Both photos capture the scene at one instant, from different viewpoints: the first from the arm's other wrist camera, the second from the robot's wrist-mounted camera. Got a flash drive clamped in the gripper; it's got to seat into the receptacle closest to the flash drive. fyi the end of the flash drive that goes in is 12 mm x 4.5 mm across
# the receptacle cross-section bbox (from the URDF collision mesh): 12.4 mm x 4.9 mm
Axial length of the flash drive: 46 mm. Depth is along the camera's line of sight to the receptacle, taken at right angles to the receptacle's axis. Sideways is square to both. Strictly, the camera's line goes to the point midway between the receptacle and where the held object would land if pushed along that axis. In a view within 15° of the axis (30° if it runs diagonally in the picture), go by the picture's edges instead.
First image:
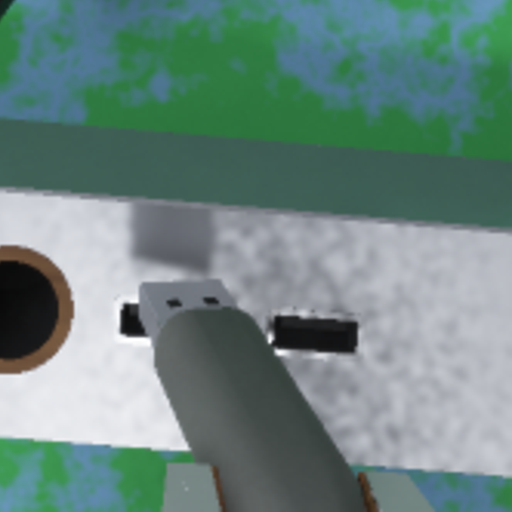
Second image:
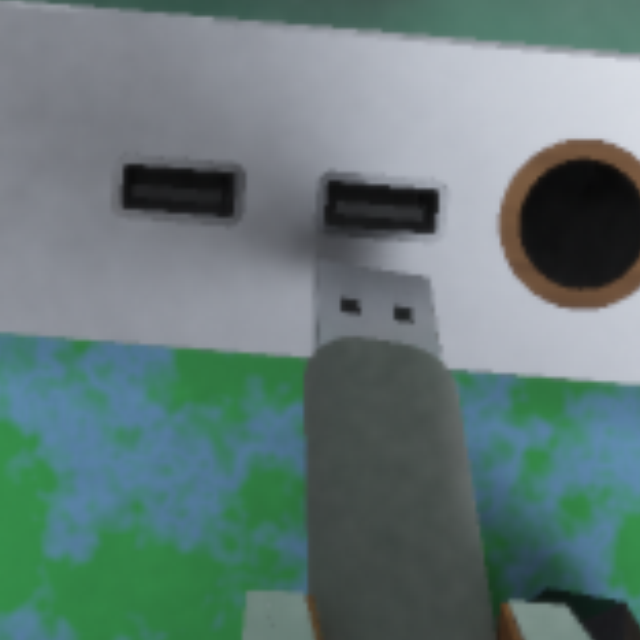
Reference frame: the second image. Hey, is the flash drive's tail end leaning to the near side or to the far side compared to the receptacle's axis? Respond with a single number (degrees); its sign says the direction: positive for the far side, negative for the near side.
+5
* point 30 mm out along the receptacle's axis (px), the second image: (464, 417)
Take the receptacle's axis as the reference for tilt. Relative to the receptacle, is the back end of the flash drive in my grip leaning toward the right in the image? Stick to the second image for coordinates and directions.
No
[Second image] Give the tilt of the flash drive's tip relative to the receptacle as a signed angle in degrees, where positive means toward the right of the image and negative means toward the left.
+11°
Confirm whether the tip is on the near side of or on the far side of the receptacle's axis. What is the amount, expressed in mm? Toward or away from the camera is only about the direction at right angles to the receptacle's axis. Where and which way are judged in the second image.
far side, 5.0 mm
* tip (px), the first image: (179, 297)
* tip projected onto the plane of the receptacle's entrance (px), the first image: (176, 279)
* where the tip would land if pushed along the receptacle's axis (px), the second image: (363, 263)
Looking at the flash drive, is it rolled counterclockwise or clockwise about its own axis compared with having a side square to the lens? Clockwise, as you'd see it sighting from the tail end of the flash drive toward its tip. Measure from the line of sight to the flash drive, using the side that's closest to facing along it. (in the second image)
clockwise
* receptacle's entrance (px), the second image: (381, 207)
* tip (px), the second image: (371, 285)
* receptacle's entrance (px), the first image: (162, 322)
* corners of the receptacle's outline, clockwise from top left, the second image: (327, 180), (439, 189), (435, 234), (323, 225)
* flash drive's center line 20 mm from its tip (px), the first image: (229, 389)
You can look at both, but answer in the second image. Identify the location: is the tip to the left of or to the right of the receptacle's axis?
left
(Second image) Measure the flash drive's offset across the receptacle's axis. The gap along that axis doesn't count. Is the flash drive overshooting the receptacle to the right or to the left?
left
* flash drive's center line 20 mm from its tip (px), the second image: (386, 460)
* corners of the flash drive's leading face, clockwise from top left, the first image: (139, 281), (220, 278), (220, 312), (138, 317)
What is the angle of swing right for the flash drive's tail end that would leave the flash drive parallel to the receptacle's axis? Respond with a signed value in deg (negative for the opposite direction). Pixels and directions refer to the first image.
-10
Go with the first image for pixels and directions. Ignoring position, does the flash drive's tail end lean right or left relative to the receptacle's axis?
right
